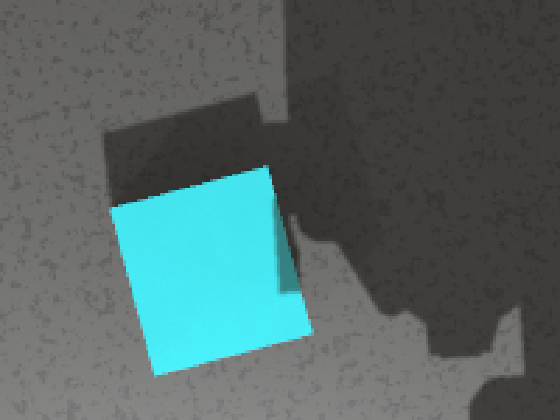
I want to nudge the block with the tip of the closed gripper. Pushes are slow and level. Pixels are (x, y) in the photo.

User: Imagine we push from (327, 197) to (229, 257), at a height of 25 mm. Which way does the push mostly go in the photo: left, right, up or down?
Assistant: left

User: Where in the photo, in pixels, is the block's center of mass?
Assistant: (208, 269)

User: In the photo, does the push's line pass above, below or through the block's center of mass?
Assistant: Through it

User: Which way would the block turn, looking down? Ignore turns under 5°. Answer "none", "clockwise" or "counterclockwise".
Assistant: none
